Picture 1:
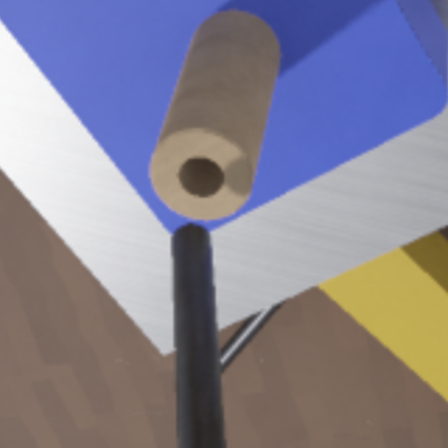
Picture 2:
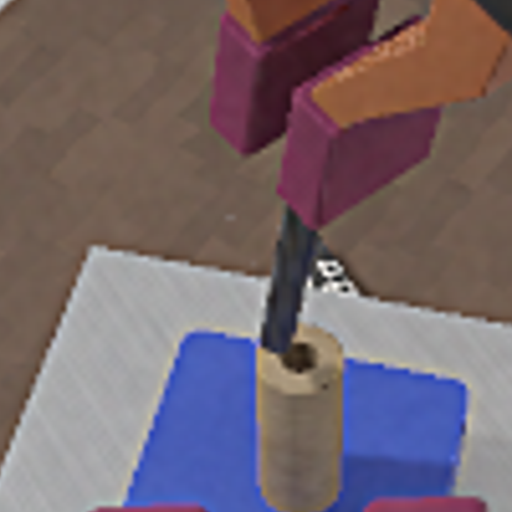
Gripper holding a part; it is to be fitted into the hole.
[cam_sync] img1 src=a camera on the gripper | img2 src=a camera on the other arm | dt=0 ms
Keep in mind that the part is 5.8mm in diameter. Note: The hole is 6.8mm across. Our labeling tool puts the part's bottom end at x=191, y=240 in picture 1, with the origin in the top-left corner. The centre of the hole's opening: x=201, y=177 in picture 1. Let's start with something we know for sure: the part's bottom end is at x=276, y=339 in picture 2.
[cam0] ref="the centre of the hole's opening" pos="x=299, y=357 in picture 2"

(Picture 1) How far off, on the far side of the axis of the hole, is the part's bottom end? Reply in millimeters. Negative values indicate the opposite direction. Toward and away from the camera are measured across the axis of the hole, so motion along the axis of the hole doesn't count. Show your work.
Picture 1: tip at x=191, y=240, hole at x=201, y=177
Picture 2: tip at x=276, y=339, hole at x=299, y=357
Let g be the gap along the axis, d the offset away from picture 1's camera, and s the offset to the right in picture 1
s ≈ 1.0 mm
In picture 1 it looks 8.8 mm out along the axis: 0.54 g + 0.84 d = 8.8
In picture 2 it looks 3.0 mm out along the axis: 0.61 g - 0.37 d - 0.7 s = 3.0
Solving: g = 8.9 mm, d = 4.7 mm
=> 4.7
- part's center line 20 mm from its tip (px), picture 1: x=195, y=327
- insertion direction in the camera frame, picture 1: [0.15, -0.70, 0.70]
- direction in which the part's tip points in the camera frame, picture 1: [-0.03, -0.71, 0.70]
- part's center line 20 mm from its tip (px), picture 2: x=290, y=274
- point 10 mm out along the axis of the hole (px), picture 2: x=299, y=320
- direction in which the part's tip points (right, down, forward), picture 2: [-0.10, 0.42, 0.90]
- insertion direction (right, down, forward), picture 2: [0.01, 0.54, 0.84]
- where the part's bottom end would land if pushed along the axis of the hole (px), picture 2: x=277, y=371
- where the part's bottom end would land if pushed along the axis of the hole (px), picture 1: x=200, y=205
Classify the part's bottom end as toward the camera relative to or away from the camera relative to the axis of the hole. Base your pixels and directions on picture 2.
toward
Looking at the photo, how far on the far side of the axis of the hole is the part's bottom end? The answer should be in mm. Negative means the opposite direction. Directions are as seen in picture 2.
-3.1
